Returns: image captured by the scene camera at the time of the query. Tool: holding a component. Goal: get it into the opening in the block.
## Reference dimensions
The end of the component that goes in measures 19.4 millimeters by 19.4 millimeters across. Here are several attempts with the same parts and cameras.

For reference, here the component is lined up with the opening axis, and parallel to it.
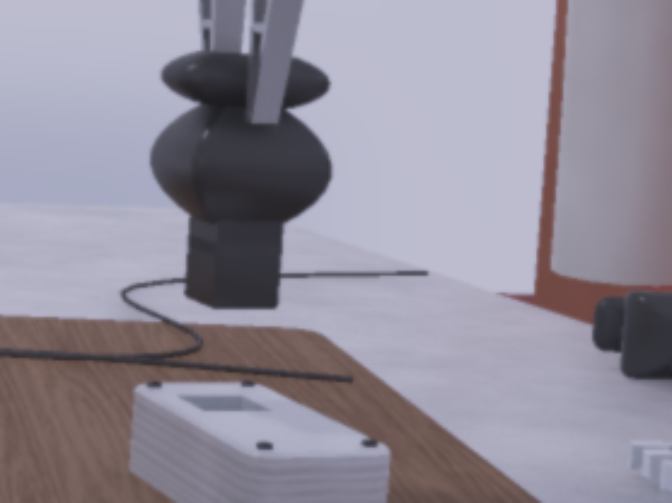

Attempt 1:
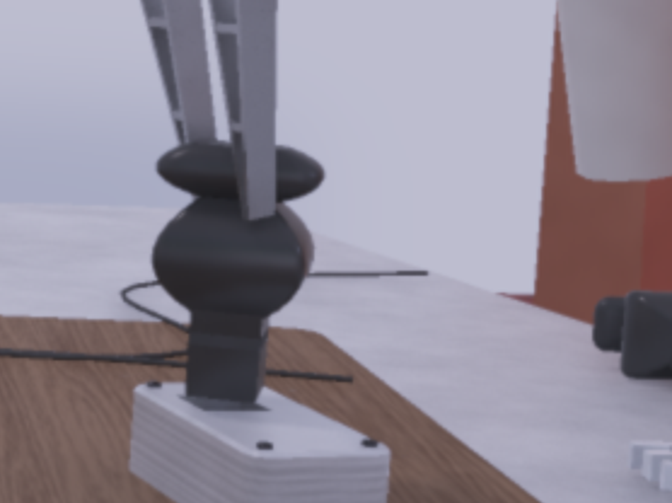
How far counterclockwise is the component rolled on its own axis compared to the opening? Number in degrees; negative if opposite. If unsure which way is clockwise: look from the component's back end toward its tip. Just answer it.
-32
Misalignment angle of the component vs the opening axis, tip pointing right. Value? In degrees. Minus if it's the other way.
0
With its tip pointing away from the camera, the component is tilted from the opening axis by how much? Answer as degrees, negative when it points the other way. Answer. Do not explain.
2
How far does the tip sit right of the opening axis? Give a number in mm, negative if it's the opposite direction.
0.1

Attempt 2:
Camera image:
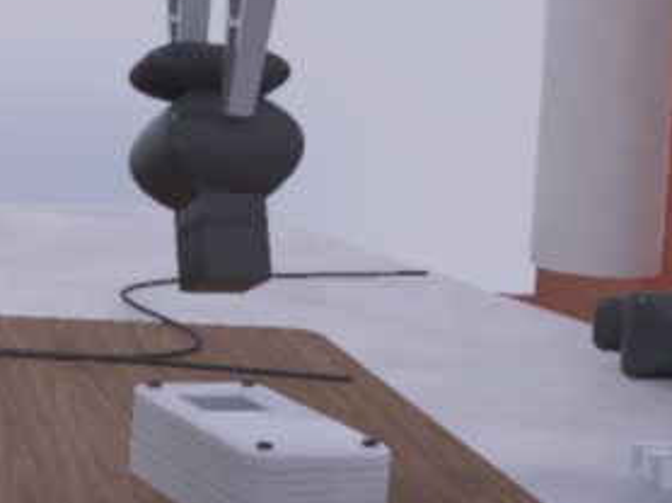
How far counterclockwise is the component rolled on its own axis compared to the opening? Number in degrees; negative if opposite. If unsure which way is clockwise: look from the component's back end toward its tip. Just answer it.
-1
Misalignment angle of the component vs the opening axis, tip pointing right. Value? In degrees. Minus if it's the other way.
8
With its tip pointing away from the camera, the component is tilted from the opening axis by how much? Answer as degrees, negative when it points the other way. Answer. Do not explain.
-20
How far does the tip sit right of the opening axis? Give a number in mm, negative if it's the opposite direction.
-1.7

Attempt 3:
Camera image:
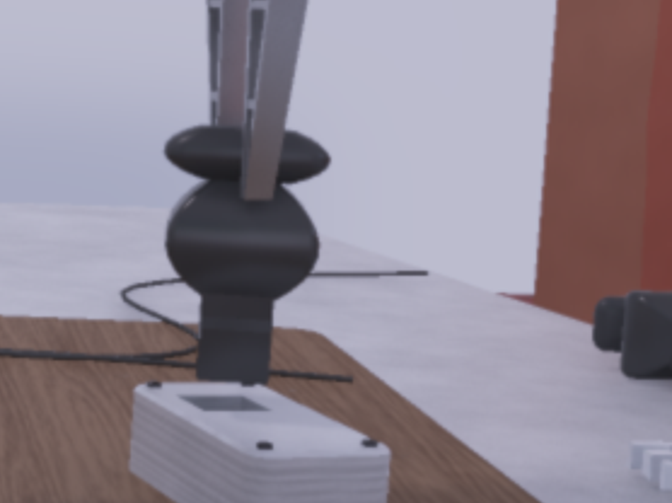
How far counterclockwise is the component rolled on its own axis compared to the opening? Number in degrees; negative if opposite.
-23
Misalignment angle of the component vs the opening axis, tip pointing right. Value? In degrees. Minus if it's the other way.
0
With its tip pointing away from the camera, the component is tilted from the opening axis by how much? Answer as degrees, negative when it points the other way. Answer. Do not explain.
0
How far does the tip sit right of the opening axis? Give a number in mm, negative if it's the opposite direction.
1.6

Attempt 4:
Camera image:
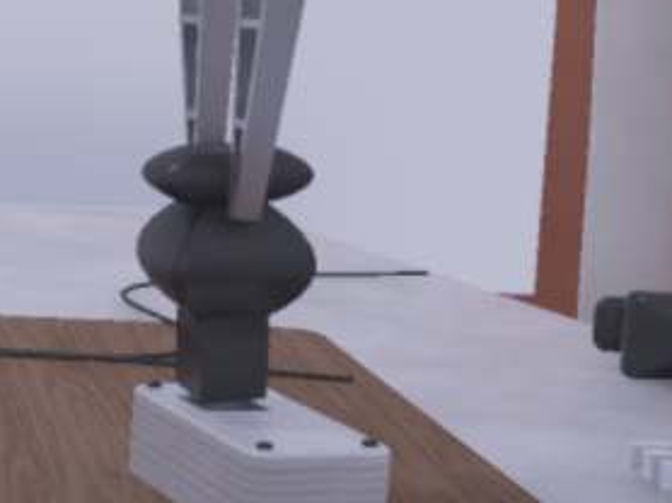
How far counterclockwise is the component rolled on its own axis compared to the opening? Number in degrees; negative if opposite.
-2
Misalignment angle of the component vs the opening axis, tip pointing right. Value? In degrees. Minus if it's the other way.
2
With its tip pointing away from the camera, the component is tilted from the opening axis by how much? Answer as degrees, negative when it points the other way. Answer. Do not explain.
7
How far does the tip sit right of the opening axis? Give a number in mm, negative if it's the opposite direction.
-1.1

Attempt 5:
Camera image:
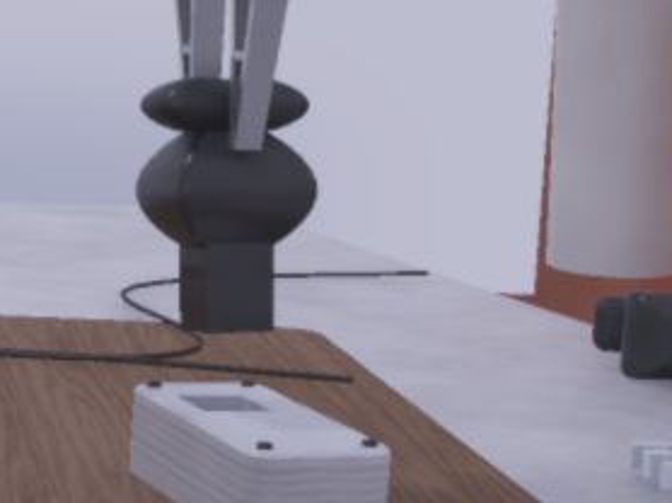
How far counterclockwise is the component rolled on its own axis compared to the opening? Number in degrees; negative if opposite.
0
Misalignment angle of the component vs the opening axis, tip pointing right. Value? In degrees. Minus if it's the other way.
4
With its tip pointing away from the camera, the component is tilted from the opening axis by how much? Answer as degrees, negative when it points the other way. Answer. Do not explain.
-5
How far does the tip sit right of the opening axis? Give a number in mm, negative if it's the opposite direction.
-0.6

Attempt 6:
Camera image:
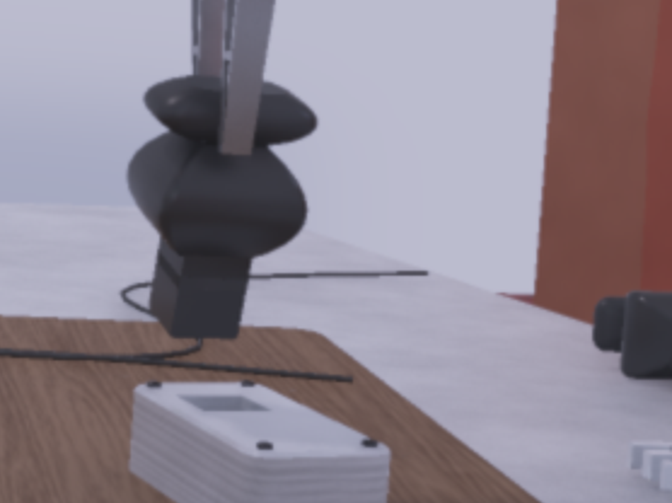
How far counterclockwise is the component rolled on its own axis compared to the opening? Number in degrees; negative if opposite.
-3
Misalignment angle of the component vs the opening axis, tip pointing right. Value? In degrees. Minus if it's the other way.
-6
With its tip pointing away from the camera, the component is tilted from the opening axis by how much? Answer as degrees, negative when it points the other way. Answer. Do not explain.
13
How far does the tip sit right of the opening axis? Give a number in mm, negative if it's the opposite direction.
-10.0
